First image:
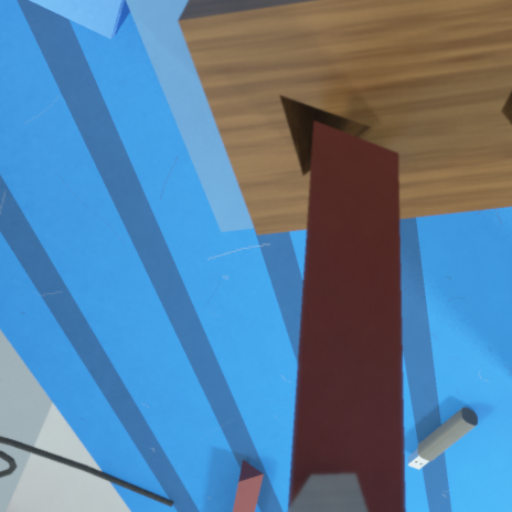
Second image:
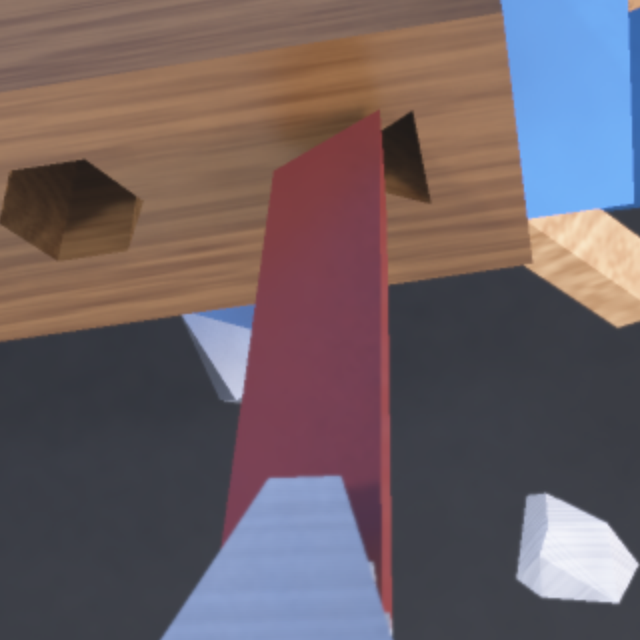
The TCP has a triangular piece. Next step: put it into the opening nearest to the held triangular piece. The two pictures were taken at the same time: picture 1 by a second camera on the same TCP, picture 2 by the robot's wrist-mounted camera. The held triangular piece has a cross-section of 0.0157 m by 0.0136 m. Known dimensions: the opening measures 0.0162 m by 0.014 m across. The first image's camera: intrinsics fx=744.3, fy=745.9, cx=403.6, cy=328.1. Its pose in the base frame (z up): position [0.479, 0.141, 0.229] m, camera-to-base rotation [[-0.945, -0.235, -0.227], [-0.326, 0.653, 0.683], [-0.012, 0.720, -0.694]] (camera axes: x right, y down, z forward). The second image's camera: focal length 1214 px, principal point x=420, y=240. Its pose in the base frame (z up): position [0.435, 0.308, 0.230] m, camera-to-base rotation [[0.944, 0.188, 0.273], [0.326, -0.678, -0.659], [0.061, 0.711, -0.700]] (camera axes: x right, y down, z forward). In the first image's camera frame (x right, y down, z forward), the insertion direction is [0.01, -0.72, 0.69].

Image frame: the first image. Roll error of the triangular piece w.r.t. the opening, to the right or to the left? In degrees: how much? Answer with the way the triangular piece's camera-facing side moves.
Right, 7°

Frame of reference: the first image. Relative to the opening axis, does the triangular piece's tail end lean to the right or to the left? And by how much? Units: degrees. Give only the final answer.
Right, 4°

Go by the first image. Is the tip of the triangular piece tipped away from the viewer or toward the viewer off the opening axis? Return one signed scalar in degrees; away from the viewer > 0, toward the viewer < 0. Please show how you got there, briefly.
If it were straight, the triangular piece would be seen about 33° from end-on
It's seen about 45° from end-on
Its tail end leans 45 - 33 = 12° away from the viewer, so its tip points toward the viewer
So: -12

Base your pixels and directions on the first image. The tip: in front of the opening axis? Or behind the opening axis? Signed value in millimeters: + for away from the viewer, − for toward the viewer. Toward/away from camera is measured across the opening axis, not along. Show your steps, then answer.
The first image: tip at x=346, y=154, opening at x=318, y=133
The second image: tip at x=346, y=167, opening at x=386, y=164
Let g be the gap along the axis, d the offset away from the first image's camera, and s the offset to the right in the first image
s ≈ 5.2 mm
In the first image it looks 2.5 mm out along the axis: 0.53 g + 0.85 d - 0.03 s = 2.5
In the second image it looks 0.1 mm out along the axis: 0.67 g - 0.73 d - 0.16 s = 0.1
Solving: g = 2.9 mm, d = 1.3 mm
So: +1.3
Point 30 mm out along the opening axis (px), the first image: x=298, y=246
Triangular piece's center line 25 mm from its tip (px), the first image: x=342, y=271
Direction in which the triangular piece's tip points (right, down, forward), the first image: [-0.02, -0.84, 0.54]
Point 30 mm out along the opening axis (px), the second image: x=397, y=348
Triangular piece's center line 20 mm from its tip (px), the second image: x=343, y=260
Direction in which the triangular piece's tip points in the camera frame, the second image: [-0.03, -0.56, 0.83]
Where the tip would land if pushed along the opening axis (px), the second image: x=346, y=152
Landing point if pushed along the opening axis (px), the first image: x=347, y=145

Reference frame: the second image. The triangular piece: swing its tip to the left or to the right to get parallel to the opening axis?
Left

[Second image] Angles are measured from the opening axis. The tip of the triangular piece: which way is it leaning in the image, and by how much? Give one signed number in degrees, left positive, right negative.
-2°

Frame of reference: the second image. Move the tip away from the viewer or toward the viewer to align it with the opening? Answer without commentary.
Away

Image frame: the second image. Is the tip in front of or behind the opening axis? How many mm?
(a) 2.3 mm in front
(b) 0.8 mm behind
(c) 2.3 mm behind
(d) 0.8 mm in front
a
